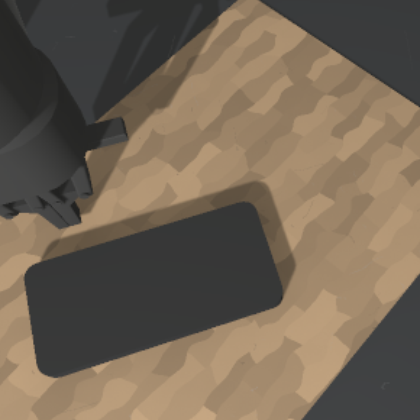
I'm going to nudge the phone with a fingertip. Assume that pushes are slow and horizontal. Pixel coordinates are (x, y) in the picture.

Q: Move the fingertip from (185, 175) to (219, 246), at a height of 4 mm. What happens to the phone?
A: It slides, and turns clockwise by about 15° (seen from above).
